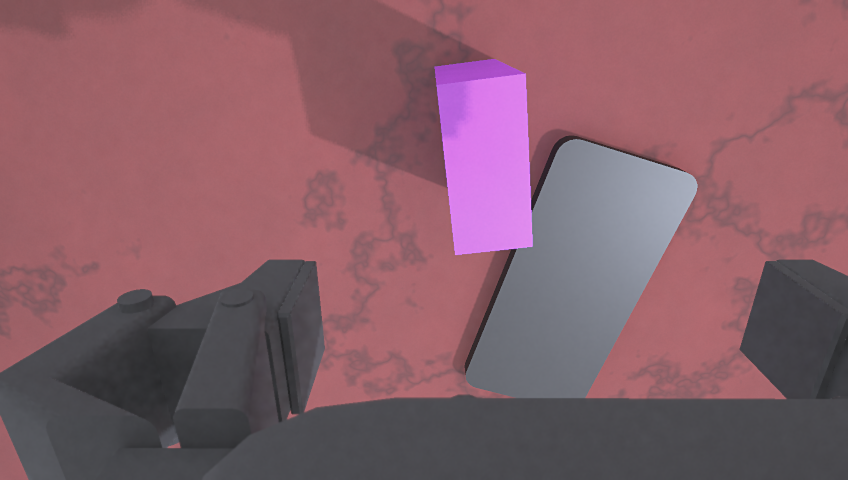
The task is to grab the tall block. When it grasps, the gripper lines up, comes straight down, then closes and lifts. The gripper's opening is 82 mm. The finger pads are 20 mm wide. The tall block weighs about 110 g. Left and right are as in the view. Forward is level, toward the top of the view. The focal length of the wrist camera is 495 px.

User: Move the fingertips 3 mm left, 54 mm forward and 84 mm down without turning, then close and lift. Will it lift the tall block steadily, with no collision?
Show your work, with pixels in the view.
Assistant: Open fingertips: (351, 9) and (620, 7)
Their height above the table: 66 mm
Way in: clear.
Between the pads: nothing. They close 8 mm to the side of it.
Answer: No.

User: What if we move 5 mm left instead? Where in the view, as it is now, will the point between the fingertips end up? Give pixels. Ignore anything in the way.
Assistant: (508, 304)
